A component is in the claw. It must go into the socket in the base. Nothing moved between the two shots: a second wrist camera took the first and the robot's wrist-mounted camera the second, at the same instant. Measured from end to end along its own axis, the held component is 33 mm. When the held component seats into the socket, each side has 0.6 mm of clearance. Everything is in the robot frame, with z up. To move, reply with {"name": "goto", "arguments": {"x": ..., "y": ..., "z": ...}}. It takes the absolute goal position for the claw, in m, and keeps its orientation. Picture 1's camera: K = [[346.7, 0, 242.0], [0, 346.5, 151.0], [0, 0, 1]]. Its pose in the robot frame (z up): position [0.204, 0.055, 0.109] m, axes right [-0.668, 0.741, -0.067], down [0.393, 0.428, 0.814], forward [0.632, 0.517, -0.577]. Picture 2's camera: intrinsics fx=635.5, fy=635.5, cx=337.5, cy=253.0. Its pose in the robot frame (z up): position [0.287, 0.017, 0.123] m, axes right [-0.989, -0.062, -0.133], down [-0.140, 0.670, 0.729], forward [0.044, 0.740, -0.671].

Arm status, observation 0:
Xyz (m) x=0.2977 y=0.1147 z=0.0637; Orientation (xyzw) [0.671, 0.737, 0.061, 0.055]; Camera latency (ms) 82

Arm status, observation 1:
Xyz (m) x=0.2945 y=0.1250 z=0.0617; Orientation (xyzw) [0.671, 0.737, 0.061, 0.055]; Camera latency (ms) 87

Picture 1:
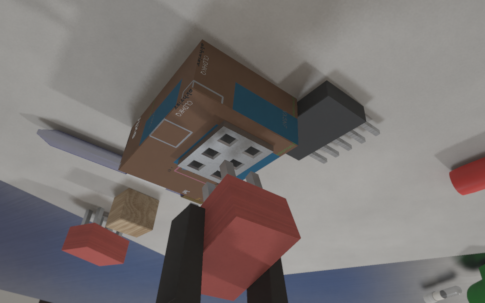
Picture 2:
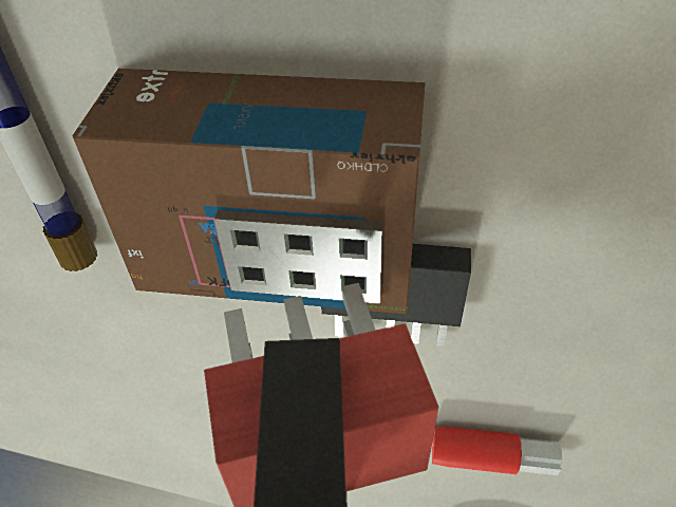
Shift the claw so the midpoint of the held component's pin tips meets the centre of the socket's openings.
{"name": "goto", "arguments": {"x": 0.2961, "y": 0.1251, "z": 0.0458}}
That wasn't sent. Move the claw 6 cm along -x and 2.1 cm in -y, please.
{"name": "goto", "arguments": {"x": 0.2345, "y": 0.1040, "z": 0.0617}}
